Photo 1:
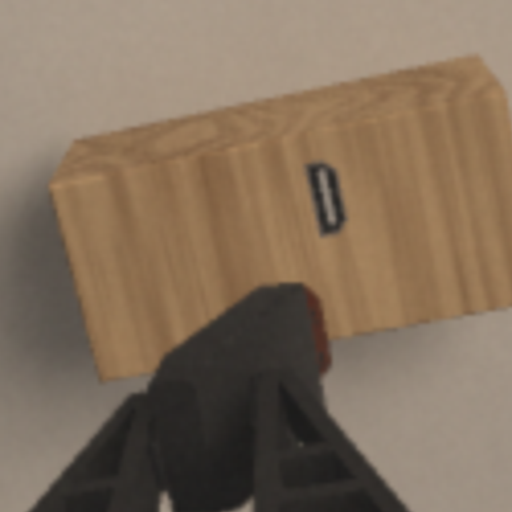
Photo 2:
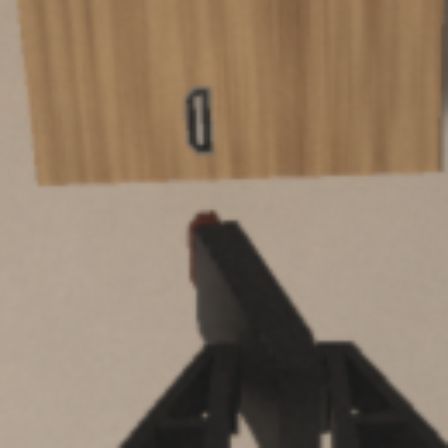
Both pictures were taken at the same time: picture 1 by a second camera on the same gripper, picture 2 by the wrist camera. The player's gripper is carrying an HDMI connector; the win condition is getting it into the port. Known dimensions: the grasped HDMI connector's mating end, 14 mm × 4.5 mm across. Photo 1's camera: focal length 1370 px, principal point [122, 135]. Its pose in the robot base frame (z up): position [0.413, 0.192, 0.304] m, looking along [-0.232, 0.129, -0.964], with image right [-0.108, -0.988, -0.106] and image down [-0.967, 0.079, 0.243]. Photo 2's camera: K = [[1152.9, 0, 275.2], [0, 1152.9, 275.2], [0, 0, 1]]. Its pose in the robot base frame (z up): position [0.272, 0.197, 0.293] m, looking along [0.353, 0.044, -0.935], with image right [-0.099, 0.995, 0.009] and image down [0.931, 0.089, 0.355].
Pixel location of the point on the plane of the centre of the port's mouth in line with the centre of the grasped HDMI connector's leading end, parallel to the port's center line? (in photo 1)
[302, 185]
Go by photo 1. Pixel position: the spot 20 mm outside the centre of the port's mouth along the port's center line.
[331, 229]
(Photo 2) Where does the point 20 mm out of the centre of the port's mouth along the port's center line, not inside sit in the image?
[193, 143]
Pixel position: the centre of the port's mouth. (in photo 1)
[327, 198]
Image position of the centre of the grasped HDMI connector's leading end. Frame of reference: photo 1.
[312, 331]
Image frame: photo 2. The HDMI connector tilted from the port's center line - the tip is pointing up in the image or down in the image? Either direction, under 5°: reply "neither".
Up
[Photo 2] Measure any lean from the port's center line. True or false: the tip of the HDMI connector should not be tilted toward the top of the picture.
True
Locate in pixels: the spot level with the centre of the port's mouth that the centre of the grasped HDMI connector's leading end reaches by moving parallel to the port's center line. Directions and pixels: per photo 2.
[219, 136]
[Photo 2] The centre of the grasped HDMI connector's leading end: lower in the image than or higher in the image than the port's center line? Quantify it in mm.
Lower, 4 mm
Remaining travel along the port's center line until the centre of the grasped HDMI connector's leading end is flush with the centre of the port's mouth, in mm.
Can't tell exactly at this size: roughly 59 to 86 mm. A closer look would settle it.
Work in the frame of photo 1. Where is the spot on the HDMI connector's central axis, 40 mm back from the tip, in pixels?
[211, 424]
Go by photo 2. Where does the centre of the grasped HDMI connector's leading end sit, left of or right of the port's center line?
Right
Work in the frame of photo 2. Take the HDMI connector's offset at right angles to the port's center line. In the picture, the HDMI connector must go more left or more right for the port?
More left
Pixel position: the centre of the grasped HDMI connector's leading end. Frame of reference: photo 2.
[201, 250]
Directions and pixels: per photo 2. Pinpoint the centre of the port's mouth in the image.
[199, 121]
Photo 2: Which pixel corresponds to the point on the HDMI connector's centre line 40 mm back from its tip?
[279, 382]
